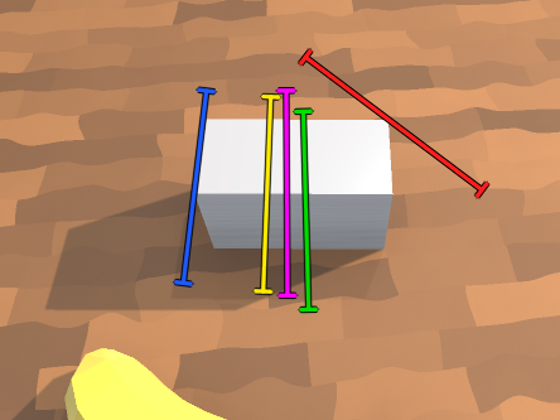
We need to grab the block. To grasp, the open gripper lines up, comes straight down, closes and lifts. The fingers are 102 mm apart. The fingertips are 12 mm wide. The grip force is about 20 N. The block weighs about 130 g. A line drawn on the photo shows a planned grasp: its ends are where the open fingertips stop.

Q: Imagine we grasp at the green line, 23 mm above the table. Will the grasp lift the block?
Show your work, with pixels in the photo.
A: Open fingertips: [303, 111] and [308, 309]
Way in: clear.
The fingers overlap it by 26 mm from their tips.
Width at the pads: 38 mm
Once gripped, the pads press on it head-on.
Weight: about 130 g
Center of mass: [298, 186], 3 mm horizontally from the middle of where it's gripped
The pads can hold that.
Answer: Yes
